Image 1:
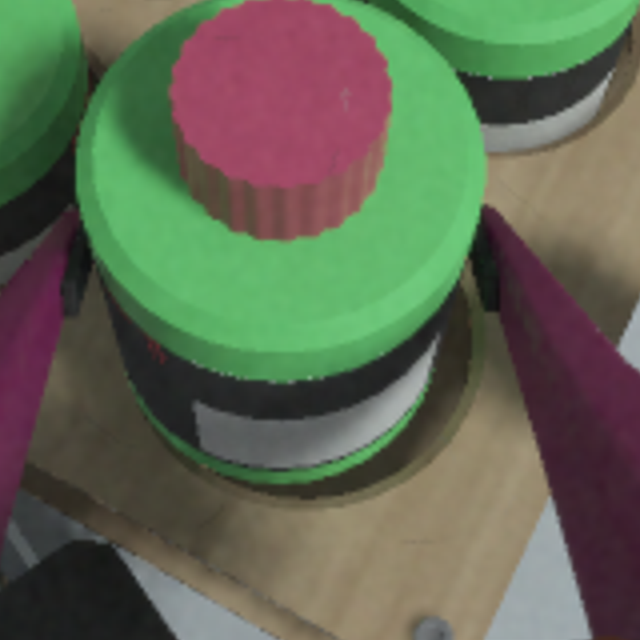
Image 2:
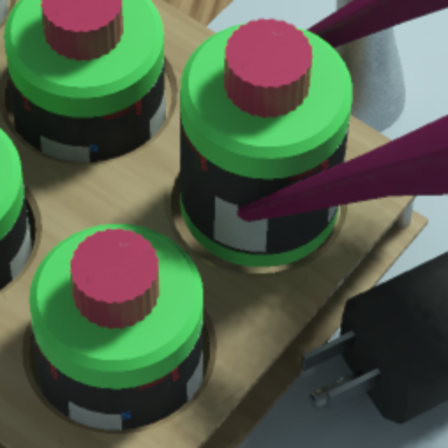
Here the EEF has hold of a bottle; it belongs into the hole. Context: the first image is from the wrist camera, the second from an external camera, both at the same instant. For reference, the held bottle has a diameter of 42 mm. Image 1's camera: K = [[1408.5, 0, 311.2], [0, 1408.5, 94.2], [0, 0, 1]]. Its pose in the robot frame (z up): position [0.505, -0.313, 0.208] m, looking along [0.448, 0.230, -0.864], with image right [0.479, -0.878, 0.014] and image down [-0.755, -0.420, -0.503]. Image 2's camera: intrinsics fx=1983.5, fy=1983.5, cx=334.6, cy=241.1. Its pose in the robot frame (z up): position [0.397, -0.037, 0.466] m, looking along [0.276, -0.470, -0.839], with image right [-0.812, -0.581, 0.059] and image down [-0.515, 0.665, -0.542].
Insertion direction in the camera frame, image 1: [-0.01, 0.50, 0.86]
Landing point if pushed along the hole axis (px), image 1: (280, 336)
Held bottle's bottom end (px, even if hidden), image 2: (259, 204)
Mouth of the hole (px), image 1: (305, 327)
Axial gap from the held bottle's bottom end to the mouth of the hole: 3 mm
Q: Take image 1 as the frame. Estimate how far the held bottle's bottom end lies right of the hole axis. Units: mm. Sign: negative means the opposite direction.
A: -3
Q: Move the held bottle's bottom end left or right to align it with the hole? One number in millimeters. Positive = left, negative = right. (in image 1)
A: -3
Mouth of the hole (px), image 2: (256, 198)
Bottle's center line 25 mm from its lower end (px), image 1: (280, 255)
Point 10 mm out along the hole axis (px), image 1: (306, 299)
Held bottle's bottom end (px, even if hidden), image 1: (280, 329)
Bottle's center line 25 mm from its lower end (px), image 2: (262, 149)
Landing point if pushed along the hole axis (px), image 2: (259, 209)
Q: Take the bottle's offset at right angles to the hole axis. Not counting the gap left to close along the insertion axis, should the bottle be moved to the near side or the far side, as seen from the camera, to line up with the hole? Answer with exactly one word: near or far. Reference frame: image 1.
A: far
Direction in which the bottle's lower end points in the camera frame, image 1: [-0.02, 0.50, 0.87]
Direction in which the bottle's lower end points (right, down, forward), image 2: [-0.07, 0.55, 0.83]
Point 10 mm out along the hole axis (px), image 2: (257, 177)
